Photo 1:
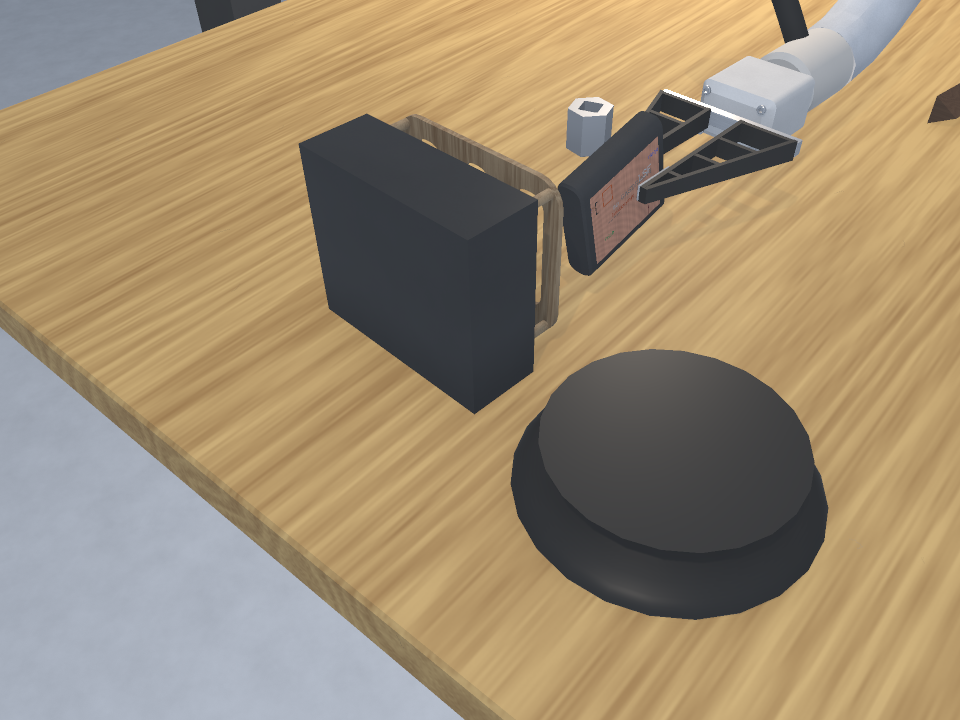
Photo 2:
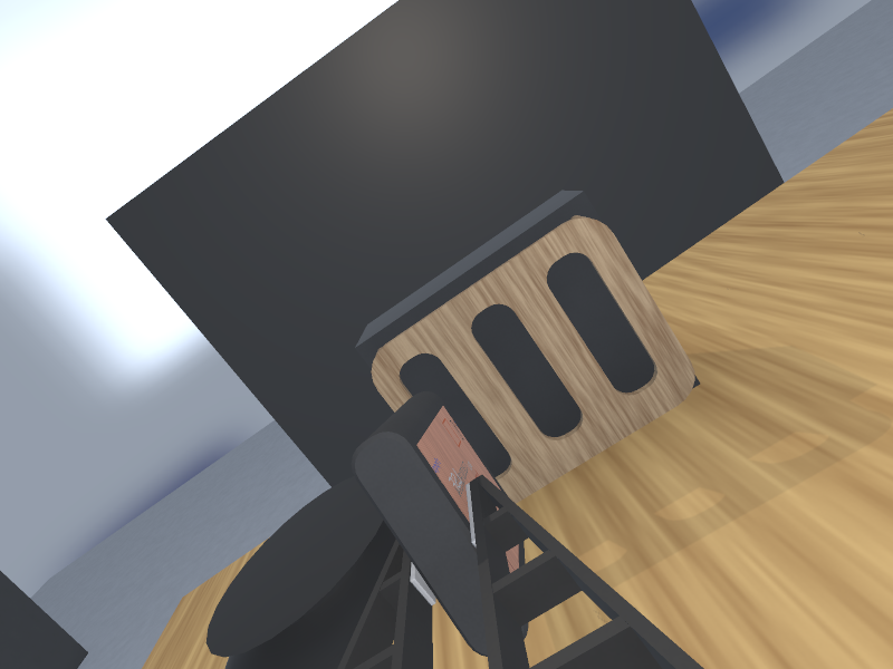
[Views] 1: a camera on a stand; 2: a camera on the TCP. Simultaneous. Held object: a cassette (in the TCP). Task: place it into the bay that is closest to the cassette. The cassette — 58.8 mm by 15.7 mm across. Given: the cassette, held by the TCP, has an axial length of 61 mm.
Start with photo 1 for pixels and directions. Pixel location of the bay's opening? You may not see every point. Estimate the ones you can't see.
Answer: (532, 246)

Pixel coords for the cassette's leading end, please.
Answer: (574, 233)

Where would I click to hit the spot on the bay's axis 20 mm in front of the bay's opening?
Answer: (561, 228)

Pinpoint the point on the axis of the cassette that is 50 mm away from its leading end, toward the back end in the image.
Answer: (638, 172)

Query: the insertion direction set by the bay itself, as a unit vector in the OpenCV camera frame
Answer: [-0.71, 0.49, -0.50]

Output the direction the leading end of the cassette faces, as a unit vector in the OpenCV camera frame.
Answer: [-0.68, 0.65, -0.33]

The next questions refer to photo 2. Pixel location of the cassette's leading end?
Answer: (461, 467)

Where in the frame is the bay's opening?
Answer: (456, 420)

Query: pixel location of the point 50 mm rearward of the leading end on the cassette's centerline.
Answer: (443, 527)

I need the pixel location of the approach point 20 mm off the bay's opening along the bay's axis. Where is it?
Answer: (458, 444)

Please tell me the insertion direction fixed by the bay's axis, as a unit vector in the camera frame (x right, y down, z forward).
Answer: [-0.01, -0.26, 0.97]

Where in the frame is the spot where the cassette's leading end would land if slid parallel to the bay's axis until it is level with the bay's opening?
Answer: (459, 433)

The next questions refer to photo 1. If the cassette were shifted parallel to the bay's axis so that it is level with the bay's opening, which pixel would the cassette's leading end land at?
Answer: (535, 257)

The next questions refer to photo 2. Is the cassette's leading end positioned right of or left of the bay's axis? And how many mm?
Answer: Right, 0.6 mm

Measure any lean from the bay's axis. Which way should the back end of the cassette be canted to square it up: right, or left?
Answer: It should be canted right.

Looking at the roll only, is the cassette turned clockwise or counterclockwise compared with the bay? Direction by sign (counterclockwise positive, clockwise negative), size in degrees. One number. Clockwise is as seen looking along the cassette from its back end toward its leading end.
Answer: 0.5

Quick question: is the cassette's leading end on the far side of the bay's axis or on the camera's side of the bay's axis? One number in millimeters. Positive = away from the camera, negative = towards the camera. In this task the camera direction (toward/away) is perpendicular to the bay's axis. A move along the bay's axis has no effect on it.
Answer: 5.3

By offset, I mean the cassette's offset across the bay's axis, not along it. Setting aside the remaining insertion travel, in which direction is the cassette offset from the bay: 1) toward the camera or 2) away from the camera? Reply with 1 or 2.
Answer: 2

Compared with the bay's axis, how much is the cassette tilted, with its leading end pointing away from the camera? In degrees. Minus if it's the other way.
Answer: 12.3
